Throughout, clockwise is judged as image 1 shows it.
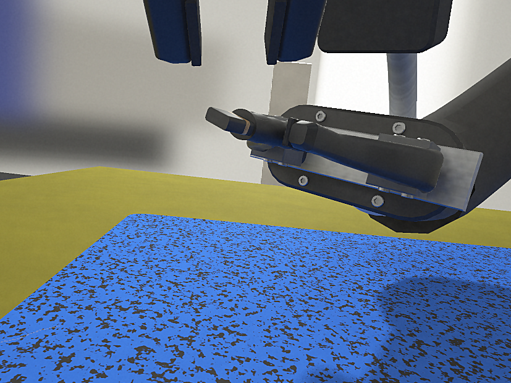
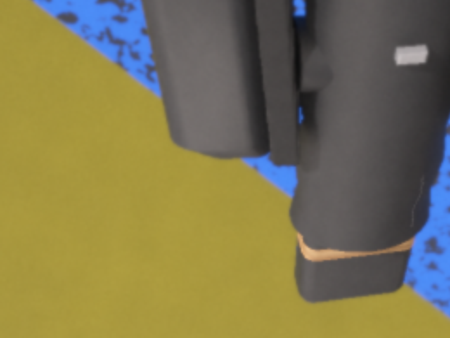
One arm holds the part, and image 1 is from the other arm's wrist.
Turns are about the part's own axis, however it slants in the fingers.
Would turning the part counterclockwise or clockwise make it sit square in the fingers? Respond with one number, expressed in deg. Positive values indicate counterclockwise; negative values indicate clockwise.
12

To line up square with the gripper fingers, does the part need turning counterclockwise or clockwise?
Counterclockwise

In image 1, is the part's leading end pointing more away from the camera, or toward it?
Toward
